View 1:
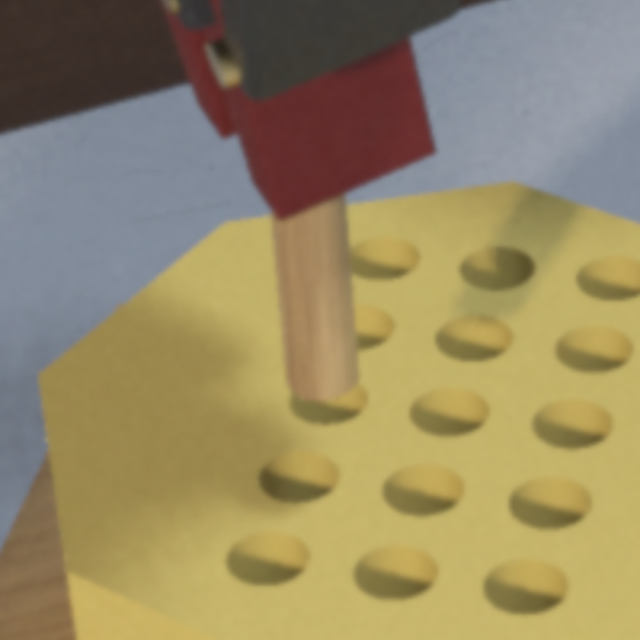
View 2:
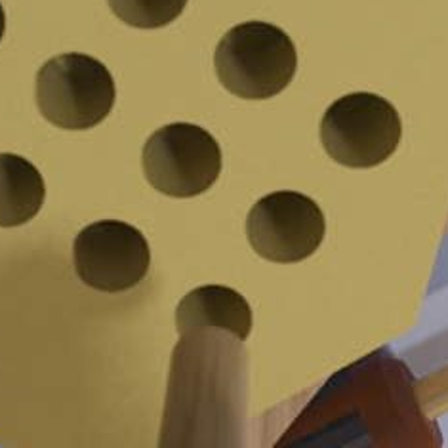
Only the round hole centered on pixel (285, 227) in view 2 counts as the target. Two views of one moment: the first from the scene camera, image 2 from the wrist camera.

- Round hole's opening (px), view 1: x=395, y=572
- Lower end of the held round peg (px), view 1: x=322, y=383
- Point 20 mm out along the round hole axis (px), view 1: x=386, y=434
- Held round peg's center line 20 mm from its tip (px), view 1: x=310, y=229
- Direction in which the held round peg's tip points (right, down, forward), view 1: [0.08, 0.81, 0.58]
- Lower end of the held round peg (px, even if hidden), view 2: x=210, y=359
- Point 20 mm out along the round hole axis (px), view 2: x=296, y=313
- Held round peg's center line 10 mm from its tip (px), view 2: x=205, y=415
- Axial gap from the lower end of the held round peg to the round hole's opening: 22.3 mm
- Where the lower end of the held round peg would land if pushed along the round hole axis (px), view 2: x=210, y=257
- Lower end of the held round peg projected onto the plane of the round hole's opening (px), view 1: x=335, y=536
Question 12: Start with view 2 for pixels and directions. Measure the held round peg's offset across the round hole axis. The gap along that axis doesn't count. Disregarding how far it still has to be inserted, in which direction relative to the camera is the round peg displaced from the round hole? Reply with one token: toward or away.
away
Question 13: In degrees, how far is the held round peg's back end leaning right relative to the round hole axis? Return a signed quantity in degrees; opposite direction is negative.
-3
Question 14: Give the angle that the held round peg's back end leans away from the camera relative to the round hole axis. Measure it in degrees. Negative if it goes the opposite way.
-1
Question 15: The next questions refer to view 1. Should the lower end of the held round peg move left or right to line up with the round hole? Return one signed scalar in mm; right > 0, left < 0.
6.6
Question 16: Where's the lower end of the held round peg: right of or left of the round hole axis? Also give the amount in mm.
Left, 6.6 mm
